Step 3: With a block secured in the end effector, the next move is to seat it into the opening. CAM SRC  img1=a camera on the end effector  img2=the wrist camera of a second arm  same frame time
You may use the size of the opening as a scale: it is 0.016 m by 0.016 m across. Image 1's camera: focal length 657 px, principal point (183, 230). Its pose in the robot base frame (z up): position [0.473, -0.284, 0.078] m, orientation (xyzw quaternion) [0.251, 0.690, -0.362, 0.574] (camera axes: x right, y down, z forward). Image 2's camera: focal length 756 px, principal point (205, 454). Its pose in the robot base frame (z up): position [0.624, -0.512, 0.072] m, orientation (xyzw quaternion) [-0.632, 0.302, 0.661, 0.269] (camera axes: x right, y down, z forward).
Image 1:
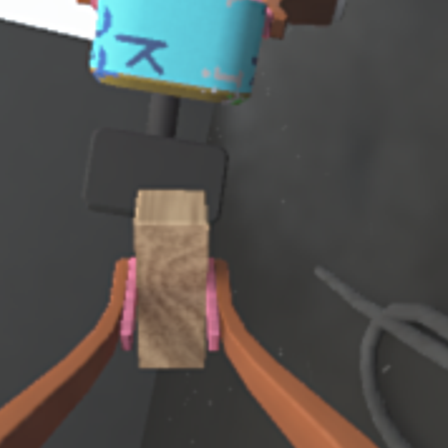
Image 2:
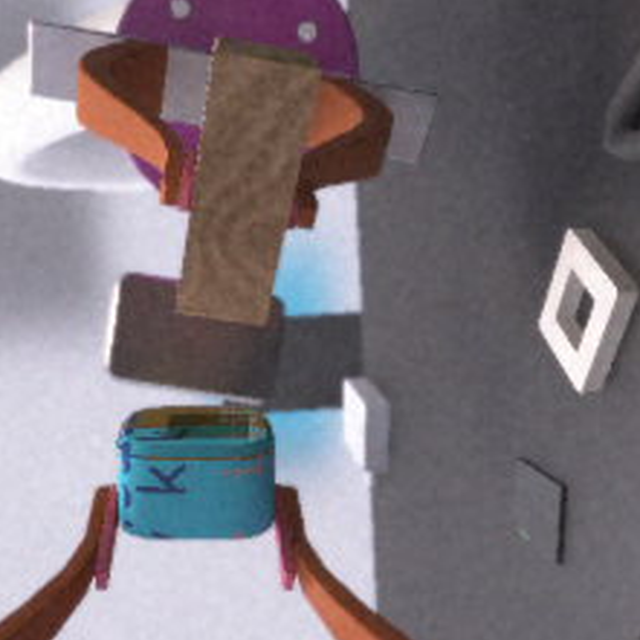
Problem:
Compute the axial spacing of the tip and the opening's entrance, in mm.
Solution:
24.2
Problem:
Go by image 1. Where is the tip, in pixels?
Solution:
(171, 205)
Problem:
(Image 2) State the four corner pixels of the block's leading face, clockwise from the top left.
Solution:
(182, 281), (258, 293), (261, 325), (178, 312)
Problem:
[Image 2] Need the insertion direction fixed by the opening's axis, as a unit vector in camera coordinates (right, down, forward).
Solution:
[0.00, 0.94, 0.33]
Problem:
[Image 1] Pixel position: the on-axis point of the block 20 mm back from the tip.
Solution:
(172, 282)
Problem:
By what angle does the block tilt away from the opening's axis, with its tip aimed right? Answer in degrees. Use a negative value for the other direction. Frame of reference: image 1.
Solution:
-9
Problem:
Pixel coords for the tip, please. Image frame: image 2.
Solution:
(220, 302)
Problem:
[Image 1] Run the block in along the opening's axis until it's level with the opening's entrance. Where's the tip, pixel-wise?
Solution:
(190, 91)
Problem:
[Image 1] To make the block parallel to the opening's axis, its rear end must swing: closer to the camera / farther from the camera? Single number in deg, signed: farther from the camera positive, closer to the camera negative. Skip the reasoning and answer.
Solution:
-15
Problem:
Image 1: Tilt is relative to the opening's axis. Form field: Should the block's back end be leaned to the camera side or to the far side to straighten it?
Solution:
The back end should be leaned 15° to the camera side.
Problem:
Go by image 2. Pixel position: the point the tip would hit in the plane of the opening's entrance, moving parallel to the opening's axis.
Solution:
(219, 434)
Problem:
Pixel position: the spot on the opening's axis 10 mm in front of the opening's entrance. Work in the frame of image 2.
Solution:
(209, 374)
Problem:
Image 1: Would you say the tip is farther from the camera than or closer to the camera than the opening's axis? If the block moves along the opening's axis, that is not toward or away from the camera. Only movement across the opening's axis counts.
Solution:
Farther
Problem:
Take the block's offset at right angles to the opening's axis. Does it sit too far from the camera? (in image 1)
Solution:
Yes.
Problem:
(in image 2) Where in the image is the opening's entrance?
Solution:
(209, 425)
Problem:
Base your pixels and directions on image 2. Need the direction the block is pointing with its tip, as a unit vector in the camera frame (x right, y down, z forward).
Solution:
[-0.16, 0.82, 0.56]
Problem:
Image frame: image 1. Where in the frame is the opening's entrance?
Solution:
(182, 92)
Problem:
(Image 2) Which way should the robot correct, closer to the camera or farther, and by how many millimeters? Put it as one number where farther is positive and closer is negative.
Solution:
+5.8 mm
